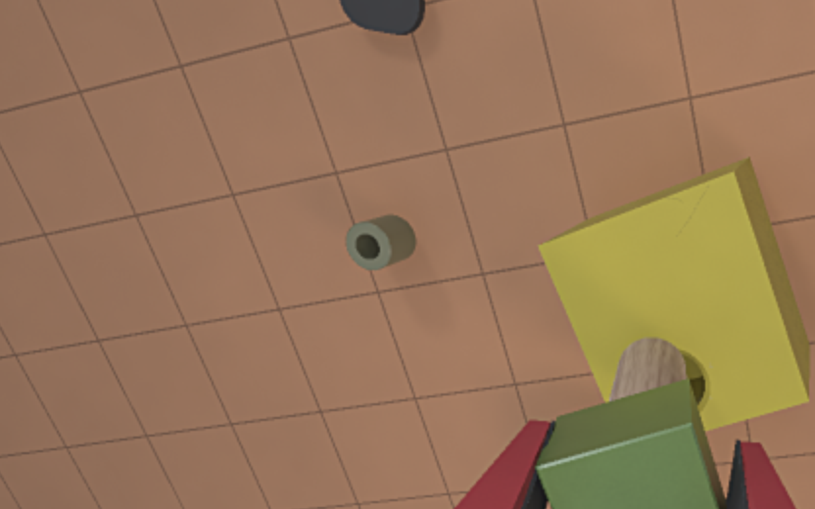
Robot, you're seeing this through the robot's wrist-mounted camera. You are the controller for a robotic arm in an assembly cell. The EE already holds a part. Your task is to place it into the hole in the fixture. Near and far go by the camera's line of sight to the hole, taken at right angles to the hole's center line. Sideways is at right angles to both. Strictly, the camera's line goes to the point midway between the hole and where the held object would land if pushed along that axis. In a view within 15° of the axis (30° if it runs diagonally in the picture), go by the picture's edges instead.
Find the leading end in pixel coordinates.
(651, 370)

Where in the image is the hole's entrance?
(670, 386)

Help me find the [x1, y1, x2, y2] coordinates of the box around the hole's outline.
[637, 353, 704, 417]

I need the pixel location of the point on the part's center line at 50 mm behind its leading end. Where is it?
(647, 420)

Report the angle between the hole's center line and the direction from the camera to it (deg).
22 degrees

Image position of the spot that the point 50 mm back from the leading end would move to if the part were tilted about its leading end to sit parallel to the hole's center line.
(616, 430)

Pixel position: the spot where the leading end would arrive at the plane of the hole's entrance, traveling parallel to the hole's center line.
(654, 366)

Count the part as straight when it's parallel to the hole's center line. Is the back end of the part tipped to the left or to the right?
right

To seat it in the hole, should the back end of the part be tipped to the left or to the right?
left

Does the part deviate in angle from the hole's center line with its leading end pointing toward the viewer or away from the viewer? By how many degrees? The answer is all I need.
away, 8 degrees

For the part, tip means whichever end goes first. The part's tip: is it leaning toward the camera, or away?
away

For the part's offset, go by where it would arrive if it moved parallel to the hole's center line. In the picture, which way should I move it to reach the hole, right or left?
right

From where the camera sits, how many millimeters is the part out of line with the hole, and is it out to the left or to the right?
7.9 mm, to the left

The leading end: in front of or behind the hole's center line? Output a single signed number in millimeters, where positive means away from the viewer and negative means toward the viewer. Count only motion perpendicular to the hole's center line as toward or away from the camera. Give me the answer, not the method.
-3.2

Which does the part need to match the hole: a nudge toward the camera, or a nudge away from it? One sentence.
It needs a nudge away from the camera.
